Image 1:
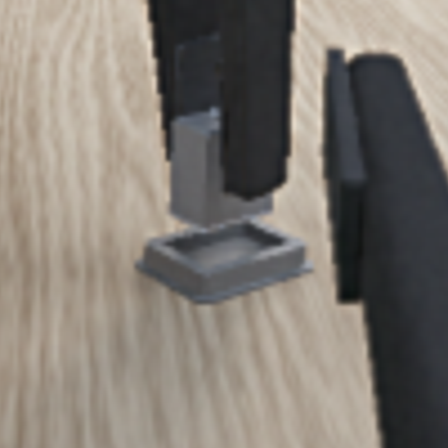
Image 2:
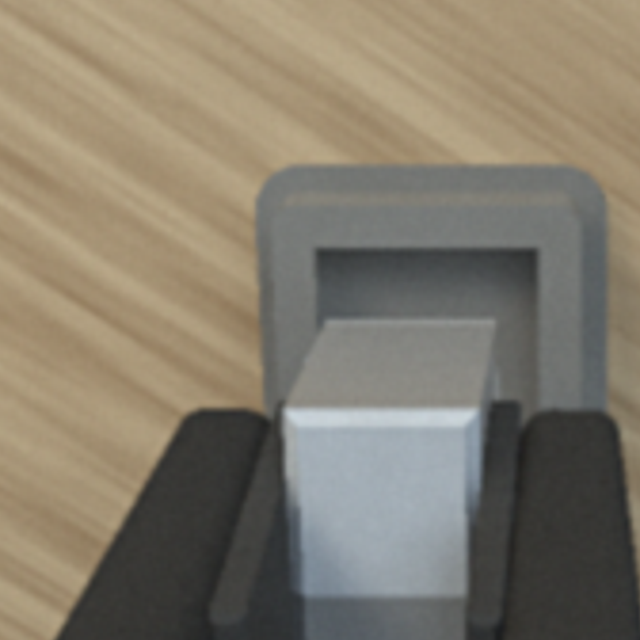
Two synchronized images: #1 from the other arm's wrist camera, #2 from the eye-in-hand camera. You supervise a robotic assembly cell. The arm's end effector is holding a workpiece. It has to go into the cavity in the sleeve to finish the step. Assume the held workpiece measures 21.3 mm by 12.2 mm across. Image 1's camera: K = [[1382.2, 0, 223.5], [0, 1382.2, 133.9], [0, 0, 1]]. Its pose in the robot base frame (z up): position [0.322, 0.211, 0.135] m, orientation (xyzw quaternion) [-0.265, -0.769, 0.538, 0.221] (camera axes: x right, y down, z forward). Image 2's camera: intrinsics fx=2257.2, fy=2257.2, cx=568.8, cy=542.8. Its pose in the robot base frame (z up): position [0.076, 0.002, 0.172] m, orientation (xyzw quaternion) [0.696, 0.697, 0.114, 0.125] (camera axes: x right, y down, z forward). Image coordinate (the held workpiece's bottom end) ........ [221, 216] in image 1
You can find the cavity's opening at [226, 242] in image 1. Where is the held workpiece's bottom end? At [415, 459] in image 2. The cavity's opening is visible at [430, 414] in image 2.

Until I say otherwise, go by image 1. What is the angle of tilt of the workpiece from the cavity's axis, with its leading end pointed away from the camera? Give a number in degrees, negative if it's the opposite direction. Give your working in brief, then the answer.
If it were straight, the workpiece would be seen about 68° from end-on
It's seen about 68° from end-on
Its rear end leans 68 - 68 = 0°
=> 0
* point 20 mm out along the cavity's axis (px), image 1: [231, 162]
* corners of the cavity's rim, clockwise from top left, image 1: [160, 242], [244, 219], [291, 242], [206, 267]
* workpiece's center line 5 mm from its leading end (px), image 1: [222, 196]
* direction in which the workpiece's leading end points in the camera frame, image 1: [-0.05, 0.94, 0.32]
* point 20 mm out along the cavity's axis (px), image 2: [408, 496]
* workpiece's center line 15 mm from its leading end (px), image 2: [397, 526]
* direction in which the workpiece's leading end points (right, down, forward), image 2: [0.01, -0.33, 0.94]
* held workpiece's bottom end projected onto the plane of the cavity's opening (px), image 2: [421, 434]
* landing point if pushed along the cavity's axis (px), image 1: [219, 243]
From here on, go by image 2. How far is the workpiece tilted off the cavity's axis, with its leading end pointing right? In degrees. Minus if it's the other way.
0
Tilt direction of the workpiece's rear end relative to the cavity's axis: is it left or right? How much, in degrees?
0 degrees
